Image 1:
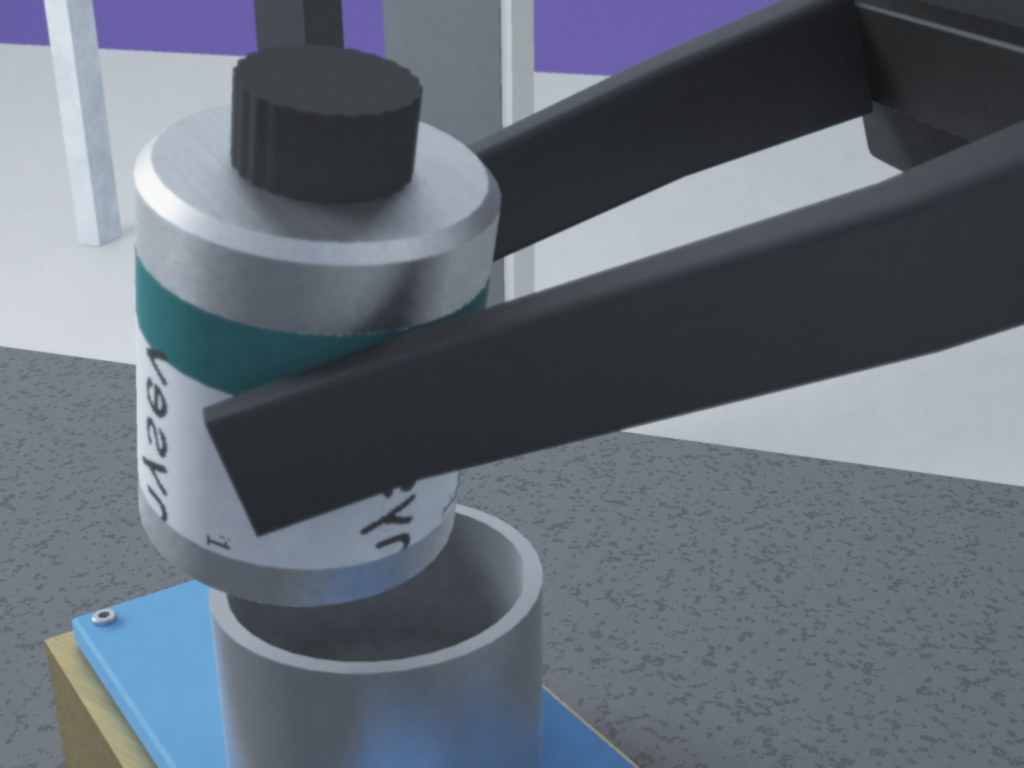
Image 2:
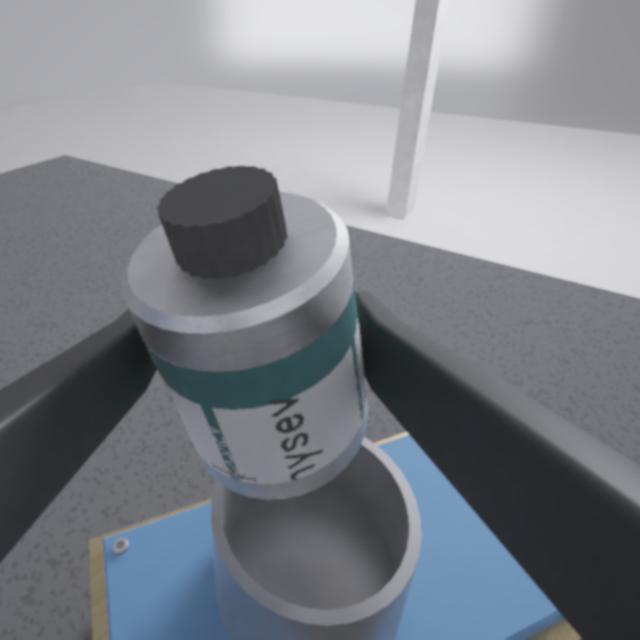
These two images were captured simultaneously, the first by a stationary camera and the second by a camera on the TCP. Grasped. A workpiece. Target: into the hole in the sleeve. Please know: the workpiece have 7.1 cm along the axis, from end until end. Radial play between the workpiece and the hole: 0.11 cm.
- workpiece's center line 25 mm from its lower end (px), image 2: (262, 353)
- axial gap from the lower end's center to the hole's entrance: 19.7 mm
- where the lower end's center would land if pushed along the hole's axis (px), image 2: (278, 461)
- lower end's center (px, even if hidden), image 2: (279, 414)
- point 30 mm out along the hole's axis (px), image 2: (320, 425)

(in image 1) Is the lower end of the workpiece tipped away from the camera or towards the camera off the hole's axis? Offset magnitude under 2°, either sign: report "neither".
away

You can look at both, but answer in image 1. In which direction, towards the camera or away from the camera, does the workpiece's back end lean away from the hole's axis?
towards
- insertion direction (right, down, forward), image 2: [0.00, 0.89, 0.46]
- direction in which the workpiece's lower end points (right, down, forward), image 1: [-0.14, 0.83, 0.54]
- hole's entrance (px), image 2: (313, 502)
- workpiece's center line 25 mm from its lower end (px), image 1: (308, 375)
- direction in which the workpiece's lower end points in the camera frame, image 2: [0.20, 0.82, 0.54]
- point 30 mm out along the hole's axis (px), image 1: (368, 415)
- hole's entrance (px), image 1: (377, 575)

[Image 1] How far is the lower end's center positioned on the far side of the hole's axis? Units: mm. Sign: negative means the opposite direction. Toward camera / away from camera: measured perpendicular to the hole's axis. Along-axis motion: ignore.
-10.4

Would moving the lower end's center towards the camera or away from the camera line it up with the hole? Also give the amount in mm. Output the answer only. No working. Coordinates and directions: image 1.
10.4 mm away

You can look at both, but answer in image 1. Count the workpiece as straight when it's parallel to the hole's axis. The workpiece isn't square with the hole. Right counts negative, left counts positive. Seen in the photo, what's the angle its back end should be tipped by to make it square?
7°

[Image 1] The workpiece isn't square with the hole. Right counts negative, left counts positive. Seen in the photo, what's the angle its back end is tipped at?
-7°
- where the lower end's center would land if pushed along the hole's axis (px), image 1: (308, 614)
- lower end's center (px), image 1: (299, 508)
